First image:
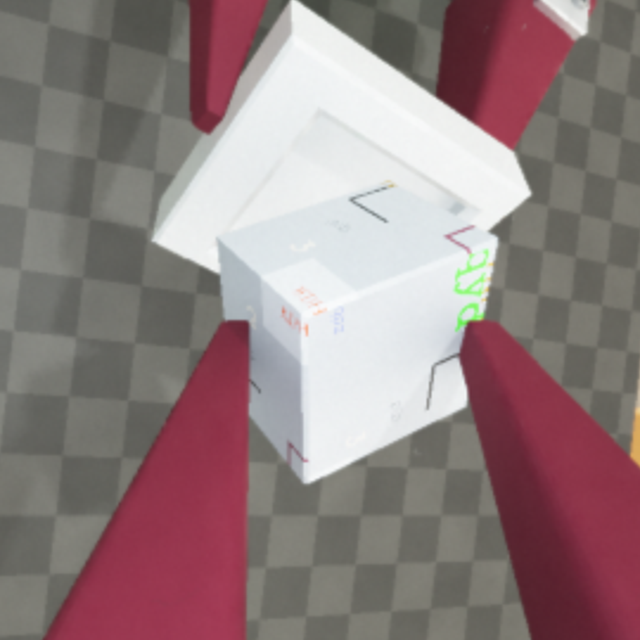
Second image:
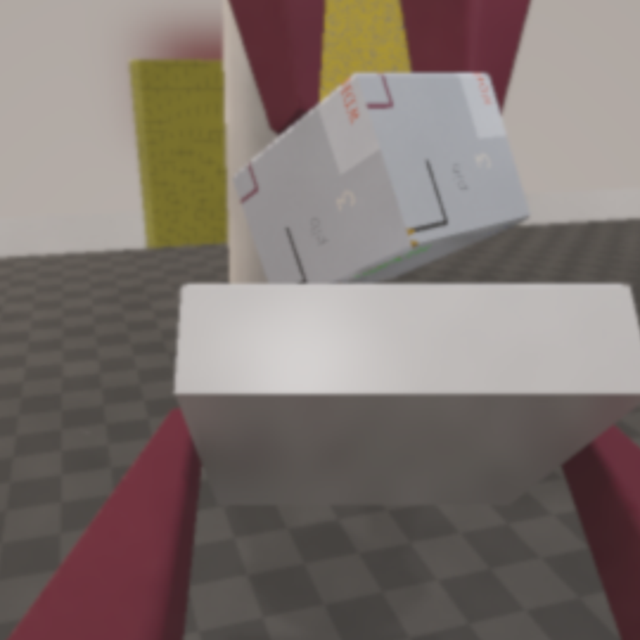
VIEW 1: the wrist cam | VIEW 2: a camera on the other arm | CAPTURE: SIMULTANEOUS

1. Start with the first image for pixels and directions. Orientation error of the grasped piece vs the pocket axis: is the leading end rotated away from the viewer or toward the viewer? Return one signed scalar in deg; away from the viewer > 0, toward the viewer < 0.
8

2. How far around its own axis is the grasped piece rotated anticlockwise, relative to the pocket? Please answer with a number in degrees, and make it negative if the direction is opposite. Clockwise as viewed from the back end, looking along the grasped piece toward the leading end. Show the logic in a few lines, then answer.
Across its leading end, its midline runs from (226, 319) to (377, 263)
Matched to the pocket, that would run from (236, 270) to (364, 306)
So it's rolled about 34° anticlockwise
So: 34

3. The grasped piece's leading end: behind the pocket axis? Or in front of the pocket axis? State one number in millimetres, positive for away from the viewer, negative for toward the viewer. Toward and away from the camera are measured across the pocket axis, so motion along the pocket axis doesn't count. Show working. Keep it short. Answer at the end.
The first image: leading end at (305, 289), pocket at (338, 232)
The second image: leading end at (401, 266), pocket at (358, 375)
Let g be the gap along the axis, d the offset away from the first image's camera, and s the offset to the right in the first image
s ≈ -6.9 mm
In the first image it looks 9.7 mm out along the axis: 0.63 g + 0.77 d + 0.03 s = 9.7
In the second image it looks 19.3 mm out along the axis: 0.9 g - 0.3 d + 0.32 s = 19.3
Solving: g = 22.1 mm, d = -5.3 mm
So: -5.3

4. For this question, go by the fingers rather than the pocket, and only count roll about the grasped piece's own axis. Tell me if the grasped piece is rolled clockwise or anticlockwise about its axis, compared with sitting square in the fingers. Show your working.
Across its leading end, its midline runs from (226, 319) to (377, 263)
Square in the fingers, that would run from (226, 314) to (377, 268)
So it's rolled about 4° anticlockwise
So: anticlockwise

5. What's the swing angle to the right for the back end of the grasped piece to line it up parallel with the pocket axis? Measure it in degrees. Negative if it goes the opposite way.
-32

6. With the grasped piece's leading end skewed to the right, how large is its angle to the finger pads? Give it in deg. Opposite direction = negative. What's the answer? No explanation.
-29
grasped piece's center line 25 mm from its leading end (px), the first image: (394, 364)
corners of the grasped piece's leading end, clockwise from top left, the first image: (218, 236), (383, 183), (373, 330), (234, 388)
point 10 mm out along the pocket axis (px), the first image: (341, 264)
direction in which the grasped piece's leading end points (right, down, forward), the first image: [-0.47, -0.51, 0.73]
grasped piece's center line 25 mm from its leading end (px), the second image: (357, 131)
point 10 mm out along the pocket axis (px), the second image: (356, 323)
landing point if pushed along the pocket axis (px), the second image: (409, 376)
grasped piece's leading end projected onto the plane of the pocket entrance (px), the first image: (303, 214)
